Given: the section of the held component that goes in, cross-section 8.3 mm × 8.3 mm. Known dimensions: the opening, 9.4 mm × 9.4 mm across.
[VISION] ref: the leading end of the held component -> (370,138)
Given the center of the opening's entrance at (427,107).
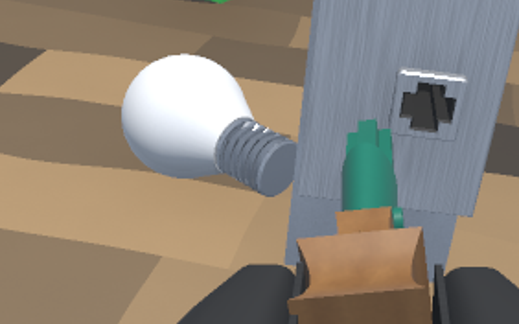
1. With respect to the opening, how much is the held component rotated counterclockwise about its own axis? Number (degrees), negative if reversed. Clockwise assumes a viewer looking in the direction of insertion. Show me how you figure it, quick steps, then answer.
Across its tip, its midline runs from (349,140) to (390,136)
Matched to the opening, that would run from (349,135) to (390,141)
So it's rolled about 15° counterclockwise
Final answer: 15

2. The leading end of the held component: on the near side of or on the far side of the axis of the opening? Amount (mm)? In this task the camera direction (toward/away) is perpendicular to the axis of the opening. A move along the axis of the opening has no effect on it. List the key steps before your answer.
Tip at (370,138), opening at (427,107)
Gap along the axis ≈ 6.6 mm
Pushed straight in, it lands at (370,122)
Its miss has a component of 11.3 px to the far side
Scale that way ≈ 4.59 px/mm
Offset = 11.3 / 4.59 = 2.5 mm
Final answer: 2.5 mm to the far side

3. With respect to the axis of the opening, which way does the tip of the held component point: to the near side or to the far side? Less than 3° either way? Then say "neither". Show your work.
If it were straight, the held component would be seen about 28° from end-on
It's seen about 27° from end-on
Its rear end leans 28 - 27 = 1° to the near side, so its tip points to the far side
Final answer: neither

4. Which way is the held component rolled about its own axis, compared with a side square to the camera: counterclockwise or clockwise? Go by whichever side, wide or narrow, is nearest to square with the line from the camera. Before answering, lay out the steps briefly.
Across its tip, its midline runs from (349,140) to (390,136)
Square to the camera, that would run from (349,138) to (390,138)
So it's rolled about 8° counterclockwise
Final answer: counterclockwise

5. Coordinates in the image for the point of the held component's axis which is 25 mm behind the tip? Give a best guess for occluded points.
(369,208)

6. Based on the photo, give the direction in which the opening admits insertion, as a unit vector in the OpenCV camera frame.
[0.04, -0.48, 0.88]

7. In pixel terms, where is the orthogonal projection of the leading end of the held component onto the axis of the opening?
(429,123)
